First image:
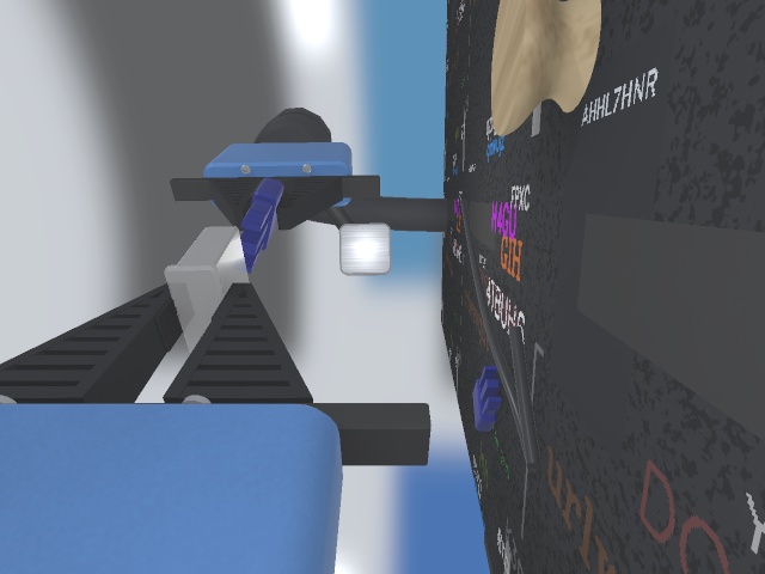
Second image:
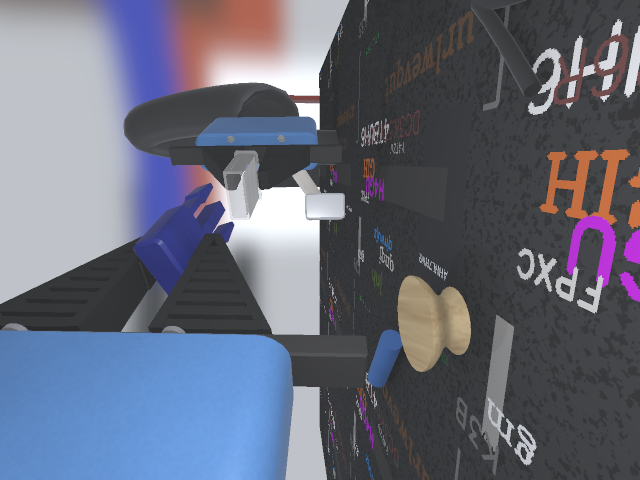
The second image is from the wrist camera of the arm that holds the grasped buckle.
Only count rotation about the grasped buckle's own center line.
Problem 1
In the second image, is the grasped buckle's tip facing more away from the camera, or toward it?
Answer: Away

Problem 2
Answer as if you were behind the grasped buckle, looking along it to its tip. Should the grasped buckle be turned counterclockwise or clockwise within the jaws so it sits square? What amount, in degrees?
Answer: Clockwise, 19°

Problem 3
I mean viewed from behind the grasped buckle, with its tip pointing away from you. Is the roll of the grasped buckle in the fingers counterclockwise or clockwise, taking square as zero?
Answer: Counterclockwise

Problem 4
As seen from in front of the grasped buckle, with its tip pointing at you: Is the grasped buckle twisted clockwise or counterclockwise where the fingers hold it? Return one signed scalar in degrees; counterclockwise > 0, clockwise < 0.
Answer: -19

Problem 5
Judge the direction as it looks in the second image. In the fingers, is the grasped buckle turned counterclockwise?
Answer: Yes
